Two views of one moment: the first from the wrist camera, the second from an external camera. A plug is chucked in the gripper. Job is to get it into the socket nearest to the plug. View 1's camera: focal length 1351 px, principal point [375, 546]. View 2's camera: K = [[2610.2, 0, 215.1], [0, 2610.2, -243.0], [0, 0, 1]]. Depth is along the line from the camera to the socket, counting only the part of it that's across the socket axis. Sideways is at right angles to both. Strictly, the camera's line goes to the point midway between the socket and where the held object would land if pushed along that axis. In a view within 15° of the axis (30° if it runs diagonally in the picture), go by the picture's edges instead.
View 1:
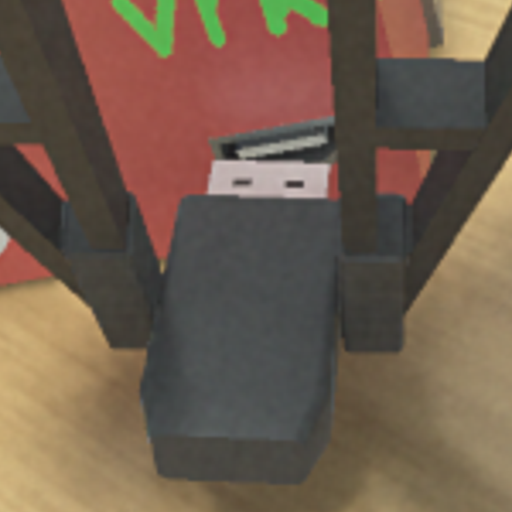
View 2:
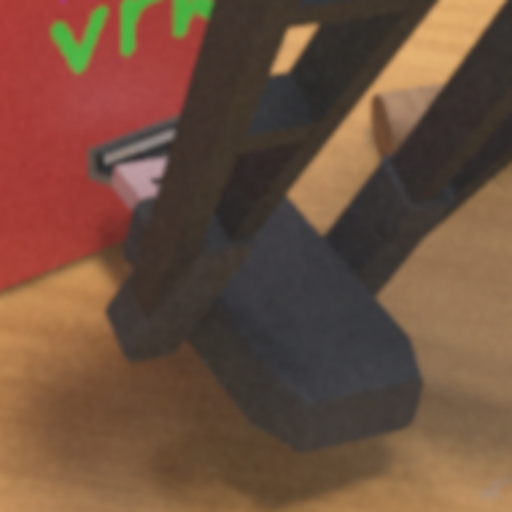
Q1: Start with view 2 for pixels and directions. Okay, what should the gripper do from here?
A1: Tilt the plug's back end 2° away from the camera, pivoting on its leading end. Turn it 13° counterclockwise, as seen from its back end. Move the plug 0.7 mm right. Then slide it straight in.
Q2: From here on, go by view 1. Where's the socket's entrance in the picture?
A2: [281, 150]
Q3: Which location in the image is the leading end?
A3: [272, 175]
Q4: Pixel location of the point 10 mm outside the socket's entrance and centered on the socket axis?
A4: [276, 204]
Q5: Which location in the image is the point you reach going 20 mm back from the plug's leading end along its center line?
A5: [255, 289]
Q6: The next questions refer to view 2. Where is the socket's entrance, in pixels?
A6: [148, 148]
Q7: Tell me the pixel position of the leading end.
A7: [161, 172]
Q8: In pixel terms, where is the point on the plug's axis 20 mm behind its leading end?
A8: [243, 273]
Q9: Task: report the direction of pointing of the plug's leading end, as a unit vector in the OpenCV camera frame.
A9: [-0.49, -0.46, 0.74]
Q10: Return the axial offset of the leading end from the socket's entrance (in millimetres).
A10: 4.6
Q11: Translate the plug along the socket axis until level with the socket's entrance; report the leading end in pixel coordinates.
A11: [142, 150]
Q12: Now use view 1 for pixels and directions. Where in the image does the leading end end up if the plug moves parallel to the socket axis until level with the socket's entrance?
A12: [275, 151]
